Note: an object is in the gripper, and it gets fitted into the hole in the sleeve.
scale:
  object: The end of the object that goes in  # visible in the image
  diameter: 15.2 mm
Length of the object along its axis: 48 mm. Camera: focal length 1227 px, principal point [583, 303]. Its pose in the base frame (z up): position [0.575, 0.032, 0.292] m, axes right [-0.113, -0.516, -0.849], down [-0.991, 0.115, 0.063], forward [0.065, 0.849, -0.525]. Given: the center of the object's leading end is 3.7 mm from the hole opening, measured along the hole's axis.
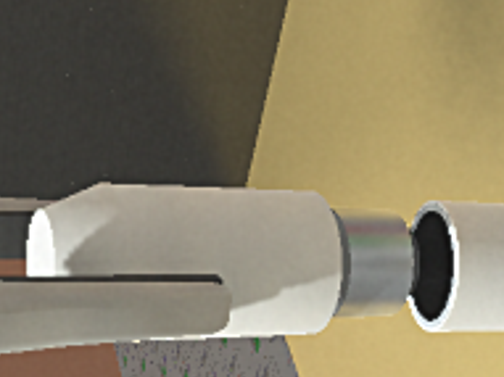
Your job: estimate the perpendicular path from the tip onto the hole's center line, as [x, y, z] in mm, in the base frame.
[-0.7, -1.9, 0.1]
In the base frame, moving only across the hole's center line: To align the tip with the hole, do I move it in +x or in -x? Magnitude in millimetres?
-x, 0.7 mm
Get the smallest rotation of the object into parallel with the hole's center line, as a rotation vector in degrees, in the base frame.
[-6, 2, 0]
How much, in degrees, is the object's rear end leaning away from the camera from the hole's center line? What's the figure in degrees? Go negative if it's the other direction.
-6
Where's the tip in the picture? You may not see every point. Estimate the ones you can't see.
[401, 262]
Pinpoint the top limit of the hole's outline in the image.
[431, 210]
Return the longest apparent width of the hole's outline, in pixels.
111 px
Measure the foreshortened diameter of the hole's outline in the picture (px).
45 px
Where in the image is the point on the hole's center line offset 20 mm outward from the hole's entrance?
[293, 263]
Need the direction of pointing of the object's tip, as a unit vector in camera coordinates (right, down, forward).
[0.80, -0.02, 0.61]
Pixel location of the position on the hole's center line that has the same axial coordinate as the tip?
[406, 265]
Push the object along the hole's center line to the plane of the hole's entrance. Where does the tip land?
[425, 262]
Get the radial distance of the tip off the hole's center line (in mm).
2.0 mm
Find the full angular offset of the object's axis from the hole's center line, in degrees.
7°
